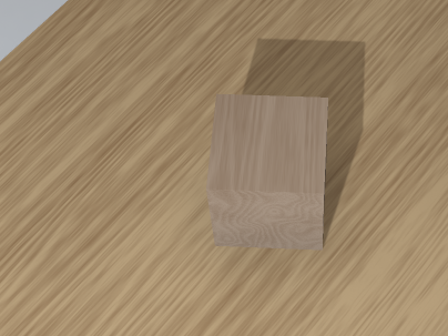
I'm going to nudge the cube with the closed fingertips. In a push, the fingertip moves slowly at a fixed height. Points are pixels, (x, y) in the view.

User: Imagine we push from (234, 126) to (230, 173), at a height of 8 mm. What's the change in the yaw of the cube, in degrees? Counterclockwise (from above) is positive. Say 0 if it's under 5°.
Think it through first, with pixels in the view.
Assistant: In the view, it goes mostly down.
The center of mass is at (270, 173). Projected to the push's height, it's at (271, 195).
The push's line passes left of the center of mass.
Pushing down, left of the center of mass, turns it counterclockwise.
Answer: 23
